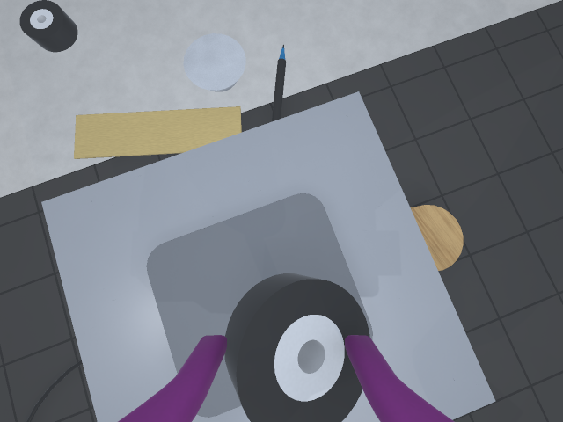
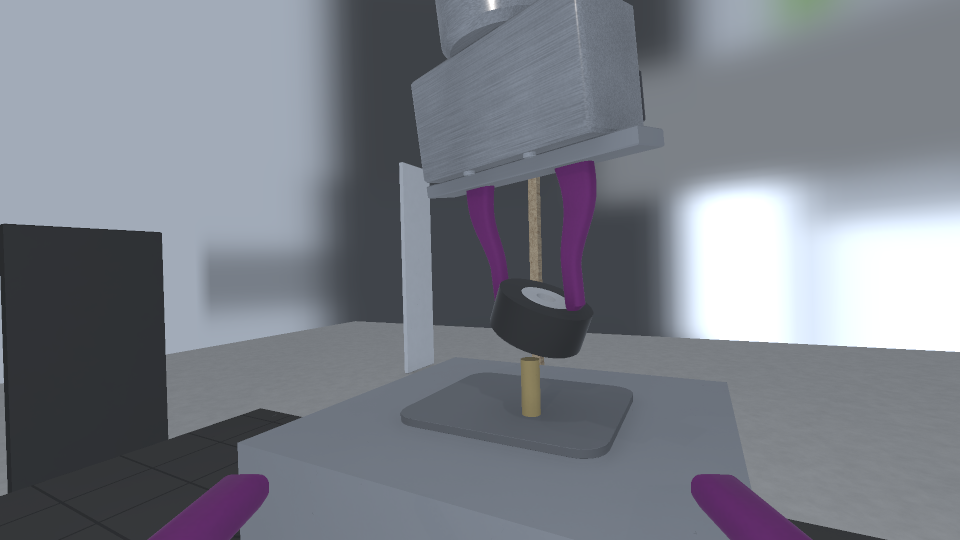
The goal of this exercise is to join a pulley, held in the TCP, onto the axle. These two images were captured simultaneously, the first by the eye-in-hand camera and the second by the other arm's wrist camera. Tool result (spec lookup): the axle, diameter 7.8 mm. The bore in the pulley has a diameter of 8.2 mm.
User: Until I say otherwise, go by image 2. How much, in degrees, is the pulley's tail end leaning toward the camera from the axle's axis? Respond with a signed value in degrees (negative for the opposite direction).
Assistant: +15
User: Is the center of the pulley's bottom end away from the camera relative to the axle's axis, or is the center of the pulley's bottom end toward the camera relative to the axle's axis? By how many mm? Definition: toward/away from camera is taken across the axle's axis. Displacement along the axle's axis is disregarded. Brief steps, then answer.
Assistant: Image 2: leading end at [534, 333], axle at [530, 359]
Image 1: leading end at [285, 335], axle at [290, 340]
Let g be the gap along the axis, d the offset away from image 2's camera, and s the offset to the right in image 2
s ≈ 2.1 mm
In image 2 it looks 10.4 mm out along the axis: 0.98 g + 0.22 d = 10.4
In image 1 it looks -1.6 mm out along the axis: 0.34 g - 0.74 d - 0.57 s = -1.6
Solving: g = 9.5 mm, d = 4.9 mm
So: 4.9 mm away
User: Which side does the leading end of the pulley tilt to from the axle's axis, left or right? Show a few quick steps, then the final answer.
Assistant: Leading end at [534, 333]
10 mm back along its center line: [541, 312]
If it were straight, that would be at [533, 310]
The difference has a component of 7.2 px right
At about 2.39 px/mm, that's 7.2 / 2.39 = 3.0 mm
Its tail end leans asin(3.0 / 10) = 17° that way, so its leading end points left
So: Left
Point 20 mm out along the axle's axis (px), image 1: [292, 368]
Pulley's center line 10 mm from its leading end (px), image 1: [299, 346]
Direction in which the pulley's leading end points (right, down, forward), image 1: [-0.40, 0.13, 0.91]
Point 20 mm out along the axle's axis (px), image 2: [528, 310]
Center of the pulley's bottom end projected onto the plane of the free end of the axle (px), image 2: [535, 356]
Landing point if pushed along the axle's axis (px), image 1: [285, 326]
